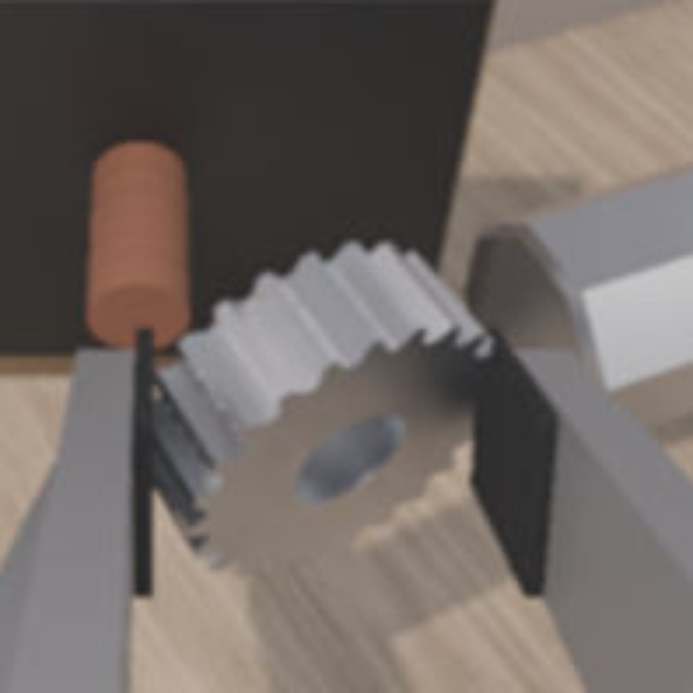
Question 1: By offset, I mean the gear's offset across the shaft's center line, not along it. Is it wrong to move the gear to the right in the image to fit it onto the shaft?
Yes

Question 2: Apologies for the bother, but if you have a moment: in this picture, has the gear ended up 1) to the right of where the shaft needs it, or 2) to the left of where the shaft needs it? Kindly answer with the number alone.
1

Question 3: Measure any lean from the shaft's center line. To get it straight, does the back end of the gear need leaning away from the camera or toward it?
Toward the camera

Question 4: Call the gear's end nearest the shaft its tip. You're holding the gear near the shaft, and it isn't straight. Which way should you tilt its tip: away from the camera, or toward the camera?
away

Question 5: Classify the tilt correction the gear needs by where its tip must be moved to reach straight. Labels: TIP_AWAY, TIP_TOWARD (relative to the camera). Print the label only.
TIP_AWAY

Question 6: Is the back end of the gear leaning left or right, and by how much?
Right, 26.8°

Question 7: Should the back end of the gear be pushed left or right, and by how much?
Left, 26.8°

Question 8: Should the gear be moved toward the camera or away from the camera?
away from the camera

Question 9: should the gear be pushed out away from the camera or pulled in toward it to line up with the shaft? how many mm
pushed out away from the camera, 6 mm
